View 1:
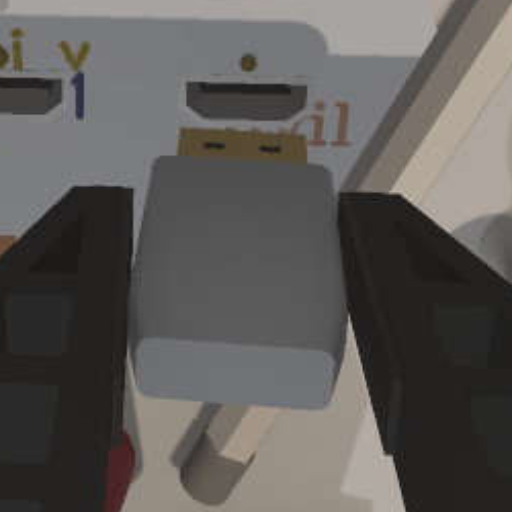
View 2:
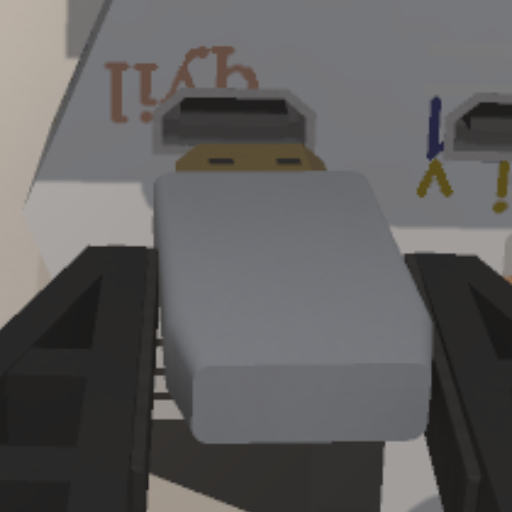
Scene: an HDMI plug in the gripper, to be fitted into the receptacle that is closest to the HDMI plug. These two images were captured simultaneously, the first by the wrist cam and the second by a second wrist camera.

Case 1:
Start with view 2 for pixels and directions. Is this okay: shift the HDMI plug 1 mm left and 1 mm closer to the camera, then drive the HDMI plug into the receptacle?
Not yet. Tilt the HDMI plug's back end 3 degrees left and 5 degrees closer to the camera, pivoting on its tip. Then make that move, and push it straight in.
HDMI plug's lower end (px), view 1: (241, 147)
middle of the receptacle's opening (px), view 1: (246, 101)
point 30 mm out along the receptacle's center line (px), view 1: (260, 254)
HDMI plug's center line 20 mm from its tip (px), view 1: (238, 243)
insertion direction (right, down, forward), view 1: [0.04, -0.46, 0.89]
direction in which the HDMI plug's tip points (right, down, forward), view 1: [0.10, -0.38, 0.92]
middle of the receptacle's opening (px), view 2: (234, 122)
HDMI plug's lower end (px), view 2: (249, 164)
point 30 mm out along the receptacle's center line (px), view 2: (245, 232)
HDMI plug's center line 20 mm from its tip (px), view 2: (275, 265)
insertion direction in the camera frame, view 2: [0.02, -0.27, 0.96]
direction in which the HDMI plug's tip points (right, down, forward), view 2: [-0.05, -0.34, 0.94]
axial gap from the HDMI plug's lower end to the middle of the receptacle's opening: 11 mm
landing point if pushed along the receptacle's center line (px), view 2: (244, 128)
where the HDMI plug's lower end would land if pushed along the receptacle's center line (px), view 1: (237, 97)
